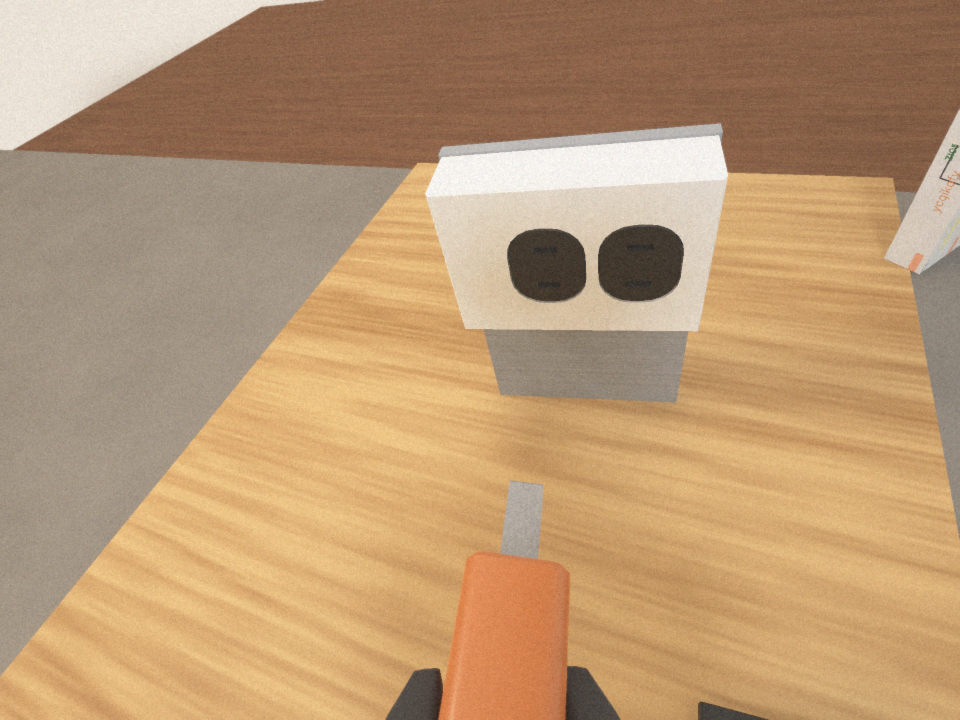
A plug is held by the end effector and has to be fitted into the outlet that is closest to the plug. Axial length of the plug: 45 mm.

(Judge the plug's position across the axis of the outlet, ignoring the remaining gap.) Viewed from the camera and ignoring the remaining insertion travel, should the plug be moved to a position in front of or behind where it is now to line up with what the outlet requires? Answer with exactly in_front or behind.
behind
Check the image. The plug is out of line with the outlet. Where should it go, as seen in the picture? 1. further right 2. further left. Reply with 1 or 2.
2
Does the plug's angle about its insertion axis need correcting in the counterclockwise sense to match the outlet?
Yes.
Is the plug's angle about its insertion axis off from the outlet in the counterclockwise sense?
No.
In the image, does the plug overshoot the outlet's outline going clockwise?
Yes.
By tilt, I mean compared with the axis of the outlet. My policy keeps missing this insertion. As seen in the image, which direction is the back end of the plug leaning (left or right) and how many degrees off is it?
Right, 2 degrees
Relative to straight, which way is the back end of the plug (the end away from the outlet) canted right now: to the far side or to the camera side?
Camera side
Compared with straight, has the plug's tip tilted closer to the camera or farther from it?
Farther from the camera.
